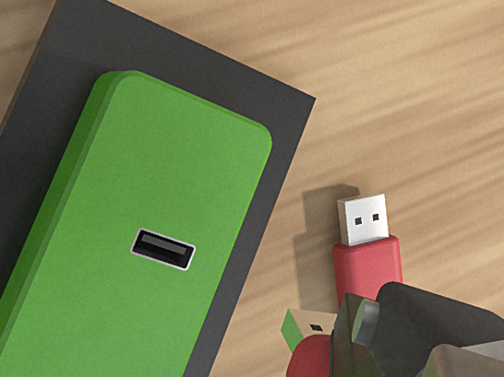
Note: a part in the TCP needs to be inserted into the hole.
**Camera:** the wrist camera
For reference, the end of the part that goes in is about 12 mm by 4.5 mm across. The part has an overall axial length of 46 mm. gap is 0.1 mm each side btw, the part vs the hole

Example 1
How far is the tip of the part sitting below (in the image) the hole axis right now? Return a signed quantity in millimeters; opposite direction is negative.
6.8
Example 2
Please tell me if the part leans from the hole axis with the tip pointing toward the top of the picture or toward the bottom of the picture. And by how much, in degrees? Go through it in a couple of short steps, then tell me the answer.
Tip at (315, 322)
10 mm back along its center line: (335, 356)
If it were straight, that would be at (342, 339)
The difference has a component of 16.8 px toward the bottom of the picture
At about 6.2 px/mm, that's 16.8 / 6.2 = 2.7 mm
Its tail end leans asin(2.7 / 10) = 16° that way, so its tip points toward the top of the picture
=> 16° up
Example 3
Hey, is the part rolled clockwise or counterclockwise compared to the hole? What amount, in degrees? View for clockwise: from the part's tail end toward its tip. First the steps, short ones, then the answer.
Across its tip, its midline runs from (283, 319) to (346, 326)
Matched to the hole, that would run from (286, 313) to (344, 332)
So it's rolled about 11° counterclockwise
=> 11° counterclockwise
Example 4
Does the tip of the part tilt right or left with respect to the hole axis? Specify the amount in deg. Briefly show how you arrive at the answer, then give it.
Tip at (315, 322)
10 mm back along its center line: (335, 356)
If it were straight, that would be at (342, 339)
The difference has a component of 6.4 px left
At about 5.64 px/mm, that's 6.4 / 5.64 = 1.1 mm
Its tail end leans asin(1.1 / 10) = 6° that way, so its tip points right
=> 6° right
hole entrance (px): (163, 249)
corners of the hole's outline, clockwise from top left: (140, 229), (194, 247), (185, 269), (131, 251)
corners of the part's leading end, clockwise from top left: (287, 307), (350, 315), (342, 337), (279, 330)
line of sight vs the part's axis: 37°
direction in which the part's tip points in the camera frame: [-0.34, -0.29, 0.89]
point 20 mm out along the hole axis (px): (192, 269)
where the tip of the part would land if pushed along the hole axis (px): (236, 274)
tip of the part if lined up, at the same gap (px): (227, 294)
